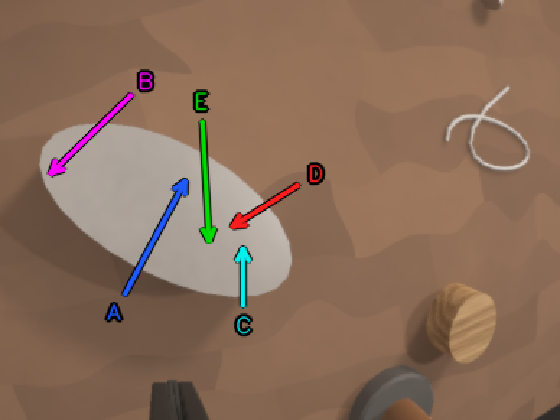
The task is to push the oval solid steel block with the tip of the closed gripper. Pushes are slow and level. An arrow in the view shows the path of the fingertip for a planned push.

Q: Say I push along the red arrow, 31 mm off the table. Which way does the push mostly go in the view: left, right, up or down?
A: left

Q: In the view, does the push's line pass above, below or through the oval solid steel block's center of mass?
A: Below it

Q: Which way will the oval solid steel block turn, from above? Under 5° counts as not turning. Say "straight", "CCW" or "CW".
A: CW
